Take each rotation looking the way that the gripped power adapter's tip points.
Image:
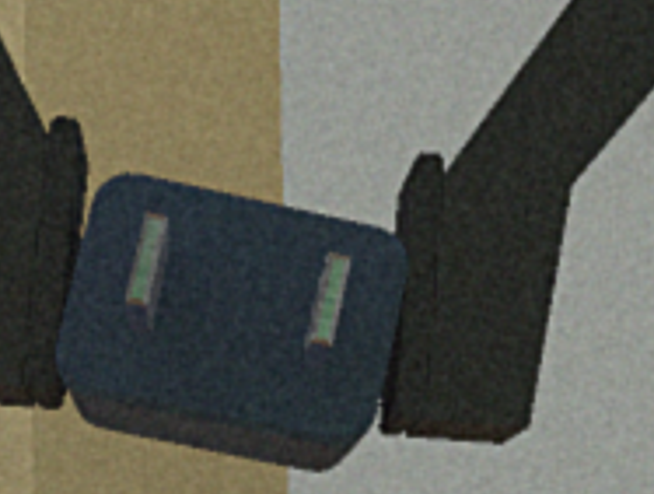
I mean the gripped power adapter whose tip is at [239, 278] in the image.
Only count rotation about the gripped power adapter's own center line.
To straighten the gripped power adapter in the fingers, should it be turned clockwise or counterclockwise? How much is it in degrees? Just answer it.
clockwise, 7°

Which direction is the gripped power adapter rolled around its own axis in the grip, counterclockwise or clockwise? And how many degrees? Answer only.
counterclockwise, 7°
